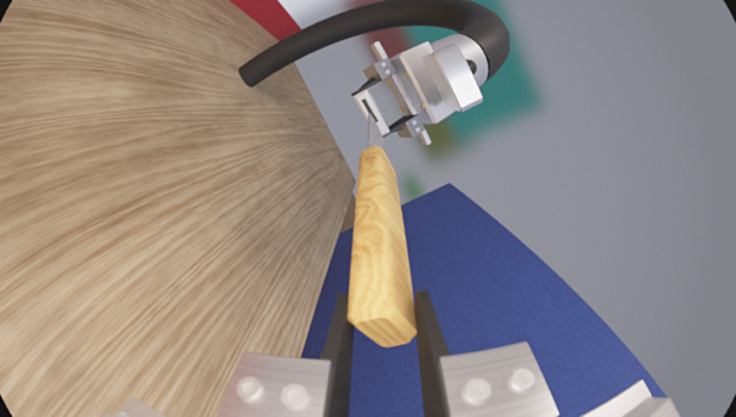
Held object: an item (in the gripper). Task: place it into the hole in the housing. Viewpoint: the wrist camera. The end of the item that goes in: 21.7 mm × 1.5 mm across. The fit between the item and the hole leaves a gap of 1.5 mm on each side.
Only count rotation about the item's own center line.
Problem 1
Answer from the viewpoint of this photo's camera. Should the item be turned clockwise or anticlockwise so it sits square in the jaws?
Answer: clockwise
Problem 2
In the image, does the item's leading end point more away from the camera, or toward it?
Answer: away
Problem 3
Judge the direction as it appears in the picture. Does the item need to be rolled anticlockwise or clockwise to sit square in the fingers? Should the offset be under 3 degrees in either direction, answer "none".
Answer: clockwise
